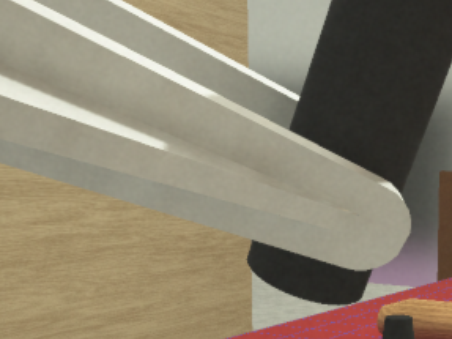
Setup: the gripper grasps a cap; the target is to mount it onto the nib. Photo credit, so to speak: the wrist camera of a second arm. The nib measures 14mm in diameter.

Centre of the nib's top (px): (398, 317)
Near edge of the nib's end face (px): (399, 319)
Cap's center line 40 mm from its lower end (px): (394, 26)
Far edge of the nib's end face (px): (397, 314)
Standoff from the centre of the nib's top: 5.6 mm
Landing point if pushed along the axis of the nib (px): (305, 312)
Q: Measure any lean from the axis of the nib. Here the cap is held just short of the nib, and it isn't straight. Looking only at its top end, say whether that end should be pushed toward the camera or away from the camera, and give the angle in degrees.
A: Away from the camera, 13°
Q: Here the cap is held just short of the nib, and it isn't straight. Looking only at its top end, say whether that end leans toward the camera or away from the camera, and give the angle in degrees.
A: Toward the camera, 13°
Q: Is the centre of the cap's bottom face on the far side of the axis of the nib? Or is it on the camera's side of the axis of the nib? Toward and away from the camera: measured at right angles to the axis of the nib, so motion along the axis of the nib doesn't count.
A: Far side
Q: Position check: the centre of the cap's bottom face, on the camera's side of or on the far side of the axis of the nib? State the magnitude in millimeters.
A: Far side, 4.0 mm
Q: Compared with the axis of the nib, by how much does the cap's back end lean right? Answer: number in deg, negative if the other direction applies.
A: 19
